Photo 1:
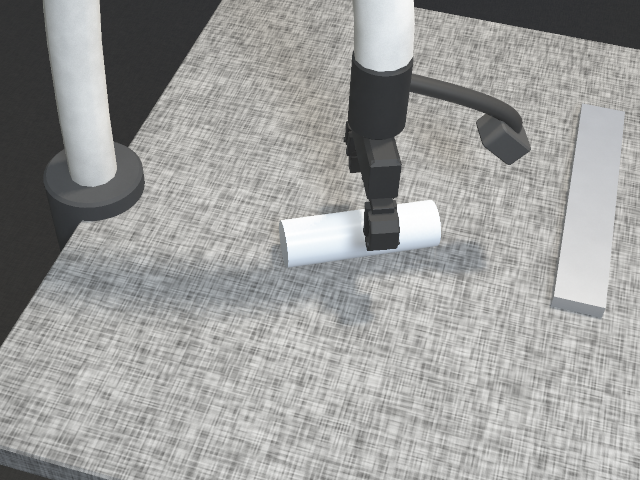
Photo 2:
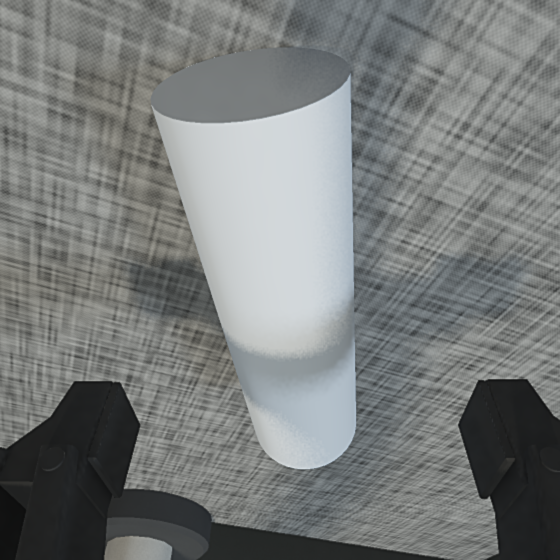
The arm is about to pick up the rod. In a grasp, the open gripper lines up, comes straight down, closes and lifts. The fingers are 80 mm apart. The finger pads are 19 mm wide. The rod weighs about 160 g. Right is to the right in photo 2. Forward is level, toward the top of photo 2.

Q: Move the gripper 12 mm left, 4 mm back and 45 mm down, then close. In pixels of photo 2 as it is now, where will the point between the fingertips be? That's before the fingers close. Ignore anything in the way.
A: (257, 287)

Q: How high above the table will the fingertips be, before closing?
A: 13 mm

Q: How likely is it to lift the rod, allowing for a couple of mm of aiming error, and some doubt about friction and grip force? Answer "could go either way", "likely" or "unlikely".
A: likely

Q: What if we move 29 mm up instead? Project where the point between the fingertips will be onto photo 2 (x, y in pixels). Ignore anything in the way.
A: (298, 534)
